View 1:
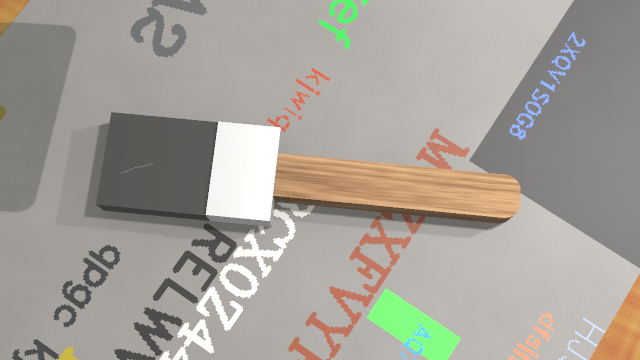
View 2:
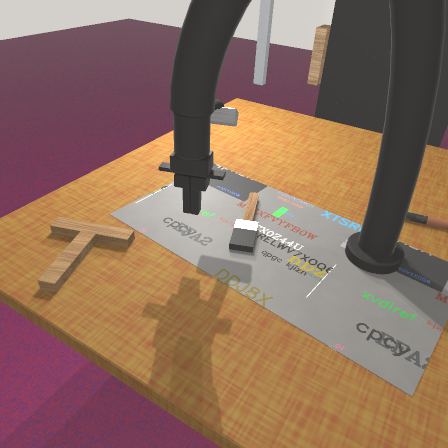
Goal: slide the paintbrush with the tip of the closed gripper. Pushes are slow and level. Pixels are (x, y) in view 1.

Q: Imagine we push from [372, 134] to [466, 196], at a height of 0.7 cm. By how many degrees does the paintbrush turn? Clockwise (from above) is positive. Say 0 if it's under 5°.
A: 11
